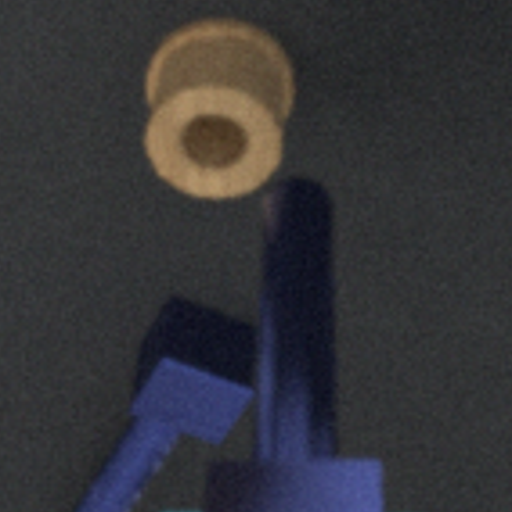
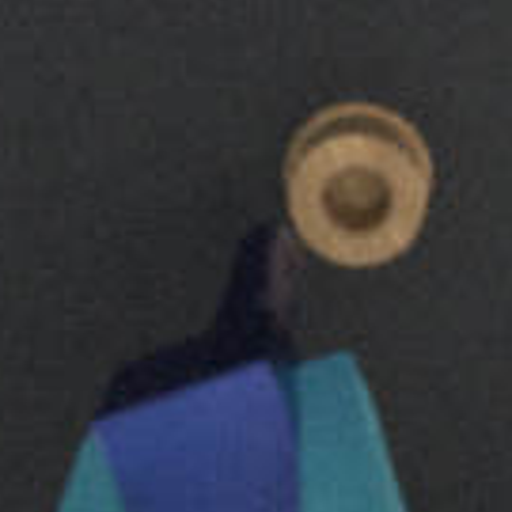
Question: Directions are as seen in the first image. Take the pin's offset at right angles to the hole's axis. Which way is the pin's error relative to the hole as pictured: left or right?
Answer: Right
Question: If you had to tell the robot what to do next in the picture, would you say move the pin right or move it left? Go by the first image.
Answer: I'd say move it left.
